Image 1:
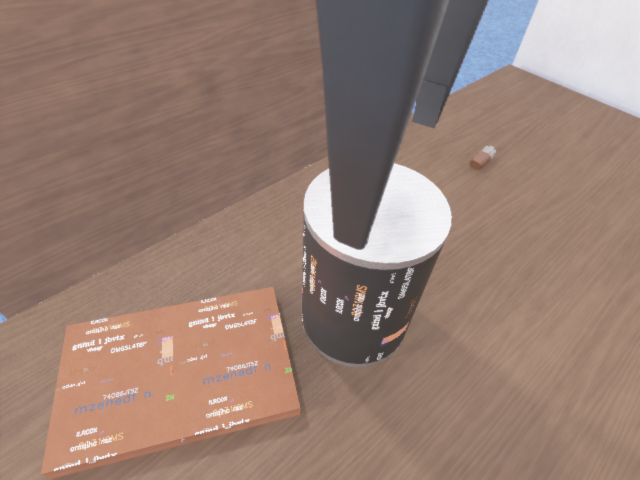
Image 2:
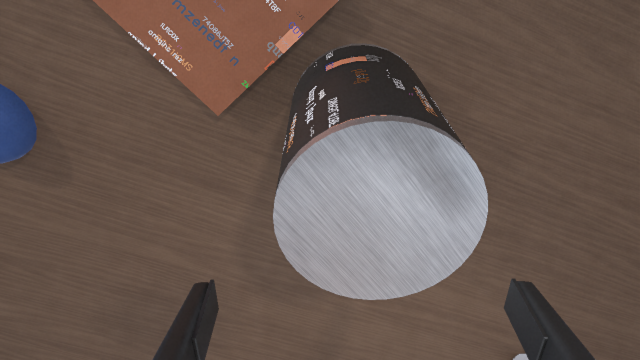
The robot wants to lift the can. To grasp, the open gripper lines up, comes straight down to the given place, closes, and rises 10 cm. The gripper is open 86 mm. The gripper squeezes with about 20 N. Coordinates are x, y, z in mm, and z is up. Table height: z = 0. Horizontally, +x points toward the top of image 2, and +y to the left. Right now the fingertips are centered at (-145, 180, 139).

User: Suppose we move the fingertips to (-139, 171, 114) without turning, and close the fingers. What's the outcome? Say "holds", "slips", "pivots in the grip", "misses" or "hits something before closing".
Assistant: misses

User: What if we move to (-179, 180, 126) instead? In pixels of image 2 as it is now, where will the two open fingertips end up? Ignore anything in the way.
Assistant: (235, 339) and (474, 338)

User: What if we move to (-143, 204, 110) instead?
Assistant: (164, 232) and (408, 231)

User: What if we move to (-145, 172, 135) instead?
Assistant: (244, 284) and (526, 283)

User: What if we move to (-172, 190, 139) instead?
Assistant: (196, 357) and (459, 357)

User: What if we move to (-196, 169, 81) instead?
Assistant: (278, 287) and (462, 286)

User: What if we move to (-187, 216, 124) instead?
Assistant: (142, 348) and (372, 348)
